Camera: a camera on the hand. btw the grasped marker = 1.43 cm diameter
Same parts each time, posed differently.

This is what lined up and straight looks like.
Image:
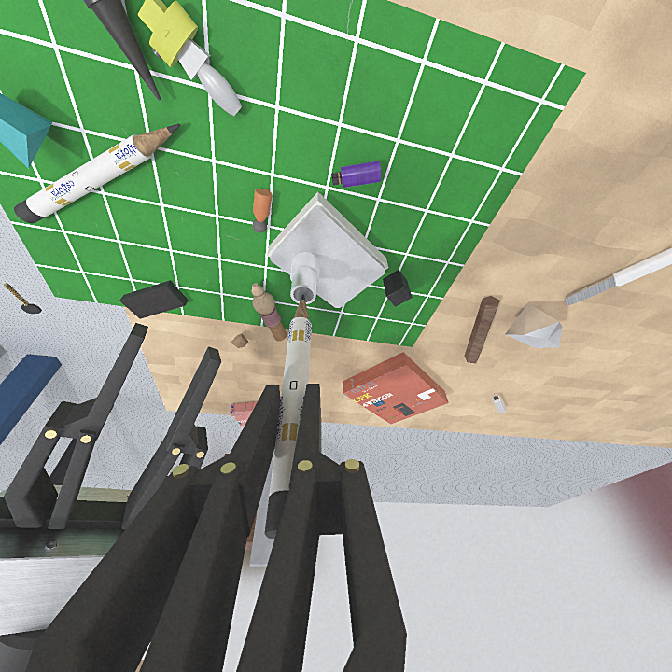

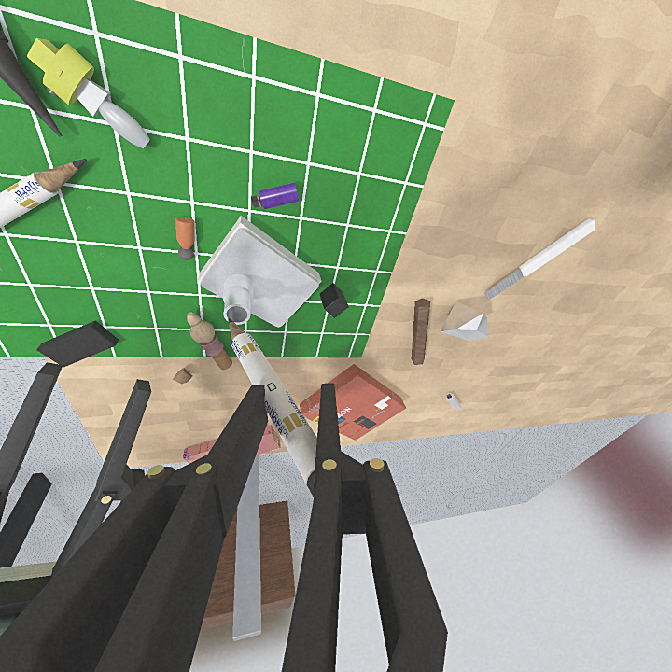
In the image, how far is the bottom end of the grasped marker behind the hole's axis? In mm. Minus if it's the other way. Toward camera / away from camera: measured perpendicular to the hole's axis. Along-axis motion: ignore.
+2.5
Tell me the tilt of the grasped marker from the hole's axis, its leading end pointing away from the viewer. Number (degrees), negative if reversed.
+8
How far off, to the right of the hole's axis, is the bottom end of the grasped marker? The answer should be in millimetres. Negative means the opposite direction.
-5.5
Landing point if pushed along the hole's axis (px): (229, 316)
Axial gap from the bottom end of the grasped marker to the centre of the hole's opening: 2.9 mm

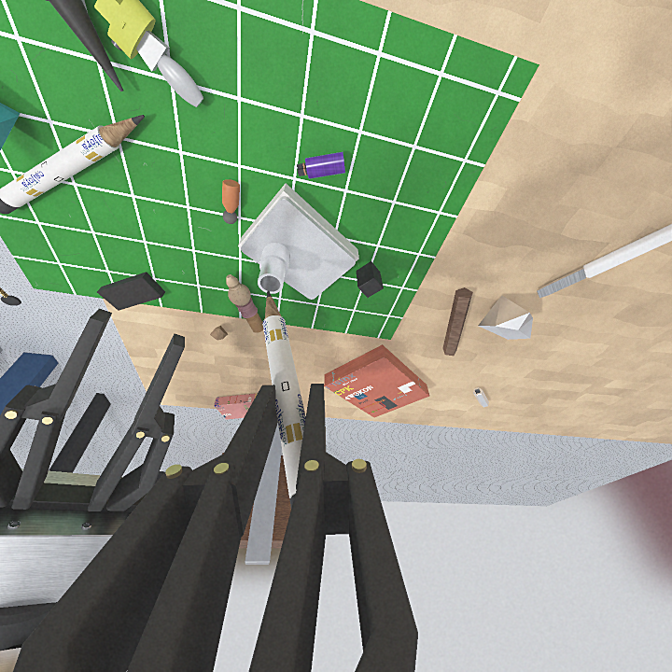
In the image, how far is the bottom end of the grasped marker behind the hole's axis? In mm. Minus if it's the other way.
-3.3
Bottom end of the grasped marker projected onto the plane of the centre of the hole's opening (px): (270, 280)
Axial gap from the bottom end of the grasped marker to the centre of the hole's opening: 13.1 mm

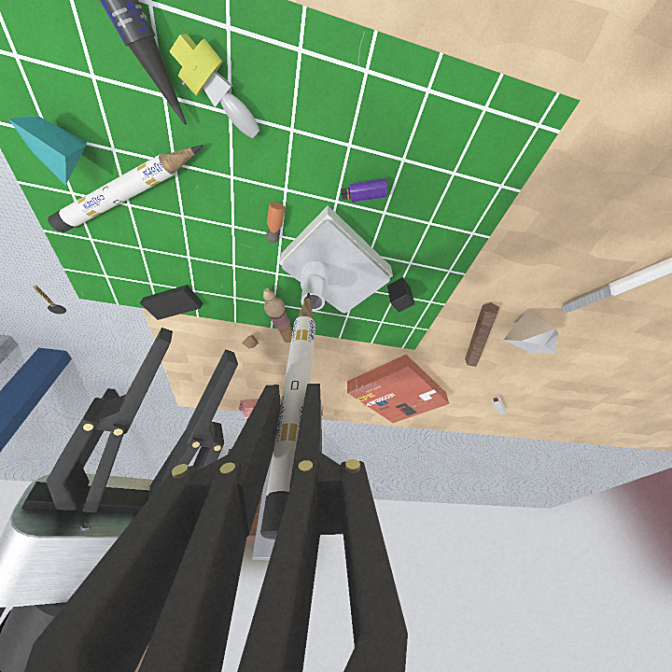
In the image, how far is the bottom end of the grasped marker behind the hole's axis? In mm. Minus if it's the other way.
-15.4
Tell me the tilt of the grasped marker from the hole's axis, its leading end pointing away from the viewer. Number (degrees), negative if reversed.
-1
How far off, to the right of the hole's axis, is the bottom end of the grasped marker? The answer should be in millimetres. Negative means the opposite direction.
-3.7
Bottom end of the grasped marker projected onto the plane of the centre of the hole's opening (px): (309, 286)
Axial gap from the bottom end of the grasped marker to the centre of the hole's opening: 8.6 mm
